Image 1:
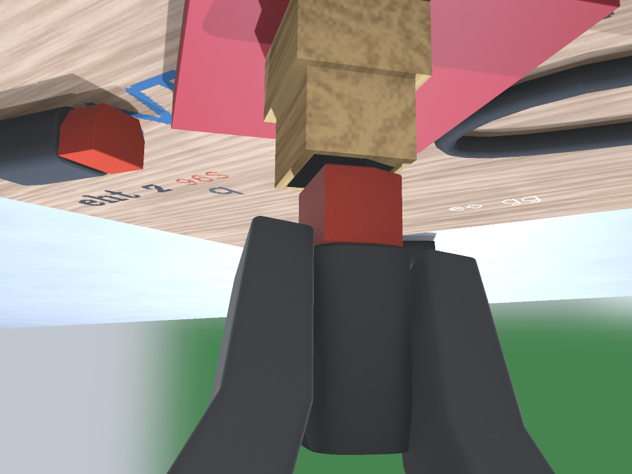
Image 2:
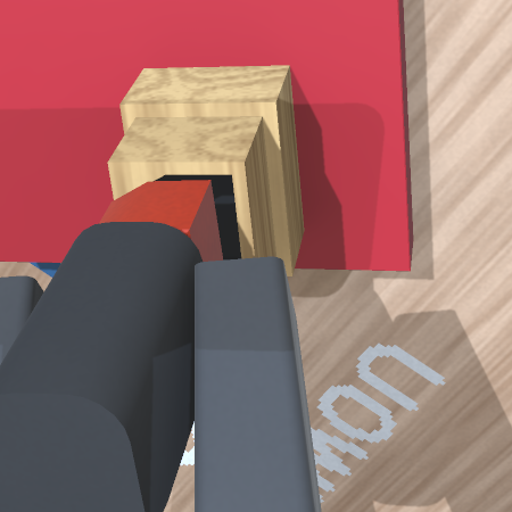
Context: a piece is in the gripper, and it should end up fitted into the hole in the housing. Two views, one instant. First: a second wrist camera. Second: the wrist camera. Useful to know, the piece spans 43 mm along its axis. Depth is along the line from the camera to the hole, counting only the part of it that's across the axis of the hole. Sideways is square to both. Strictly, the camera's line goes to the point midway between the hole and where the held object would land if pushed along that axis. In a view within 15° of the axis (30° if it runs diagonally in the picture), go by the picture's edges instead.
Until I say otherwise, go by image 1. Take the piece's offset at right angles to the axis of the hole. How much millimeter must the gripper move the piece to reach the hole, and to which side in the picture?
2 mm to the left
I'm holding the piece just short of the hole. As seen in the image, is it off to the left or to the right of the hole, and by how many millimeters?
To the right, 2 mm
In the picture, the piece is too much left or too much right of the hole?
Too much right
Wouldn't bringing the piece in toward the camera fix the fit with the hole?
Yes
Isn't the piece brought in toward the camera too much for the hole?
No
